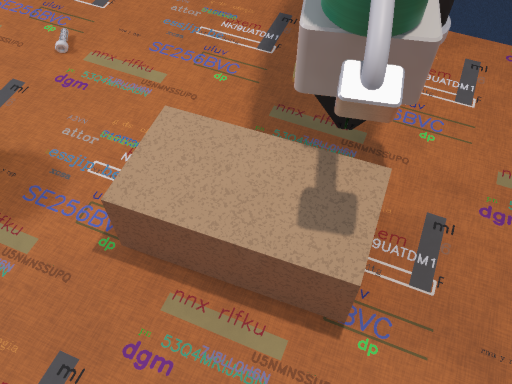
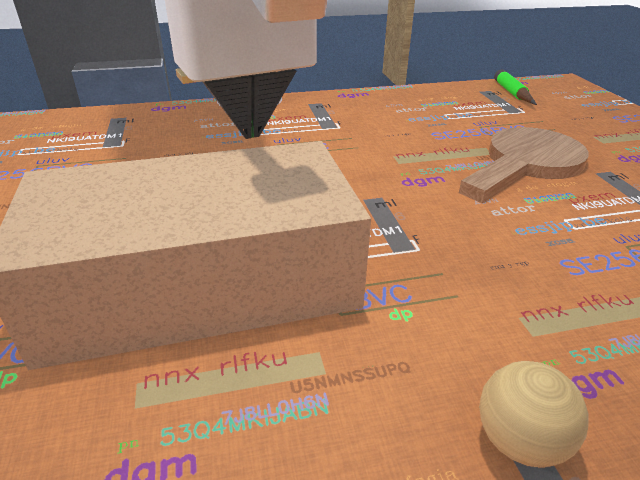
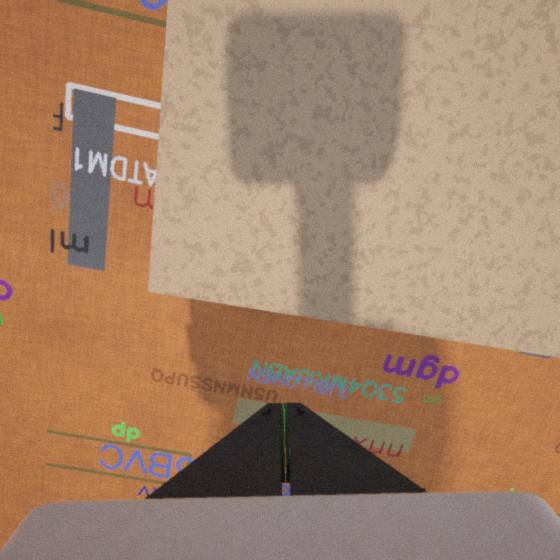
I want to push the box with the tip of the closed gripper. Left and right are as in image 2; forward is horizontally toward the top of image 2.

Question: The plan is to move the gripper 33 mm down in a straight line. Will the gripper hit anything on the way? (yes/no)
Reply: no
